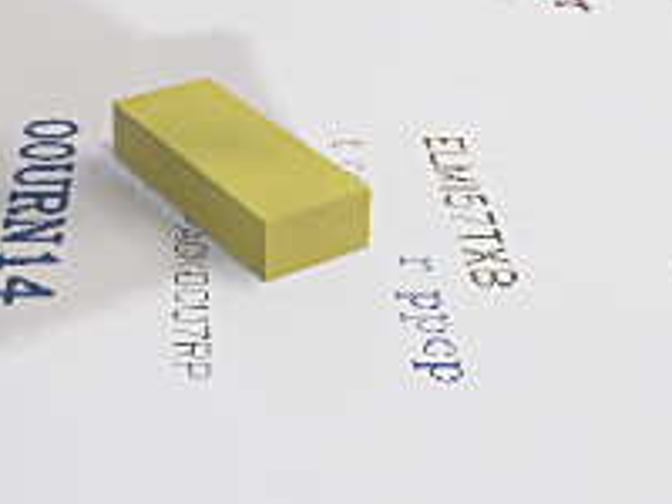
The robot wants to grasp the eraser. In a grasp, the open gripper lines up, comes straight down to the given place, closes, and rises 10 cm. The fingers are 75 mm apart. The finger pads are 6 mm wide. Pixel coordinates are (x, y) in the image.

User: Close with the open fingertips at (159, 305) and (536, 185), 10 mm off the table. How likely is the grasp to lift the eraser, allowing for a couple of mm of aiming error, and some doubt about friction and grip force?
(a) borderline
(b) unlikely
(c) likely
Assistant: b
